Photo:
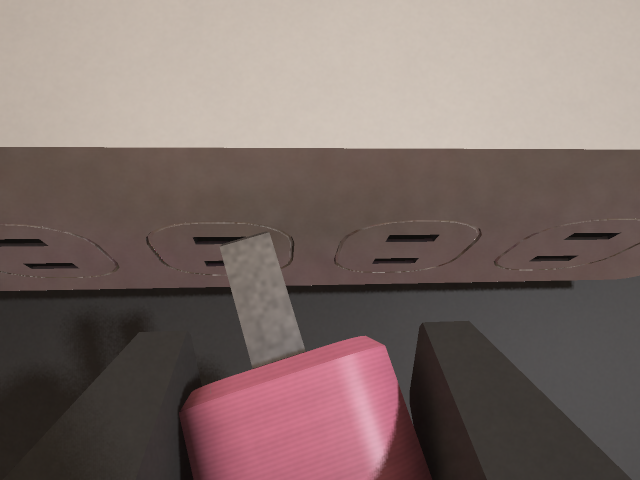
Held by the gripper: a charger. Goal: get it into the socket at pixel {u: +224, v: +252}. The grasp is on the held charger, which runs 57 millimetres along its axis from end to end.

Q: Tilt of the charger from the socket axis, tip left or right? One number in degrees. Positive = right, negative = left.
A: -16
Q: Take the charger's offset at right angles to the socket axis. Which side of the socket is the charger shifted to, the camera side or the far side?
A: The camera side, 17.5 mm.
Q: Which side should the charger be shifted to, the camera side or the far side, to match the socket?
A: The far side, 17.5 mm.
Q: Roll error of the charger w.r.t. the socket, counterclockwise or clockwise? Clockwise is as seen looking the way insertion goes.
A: Counterclockwise
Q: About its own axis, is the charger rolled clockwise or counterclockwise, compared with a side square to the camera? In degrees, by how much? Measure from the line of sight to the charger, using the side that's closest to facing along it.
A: 1° counterclockwise
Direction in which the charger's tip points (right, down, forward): [-0.30, -0.91, 0.28]
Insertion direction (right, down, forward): [-0.04, -0.94, 0.33]
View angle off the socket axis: 72°
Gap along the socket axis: 5.6 mm
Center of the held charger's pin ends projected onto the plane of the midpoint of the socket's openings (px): [250, 214]
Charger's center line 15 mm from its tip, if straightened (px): [249, 365]
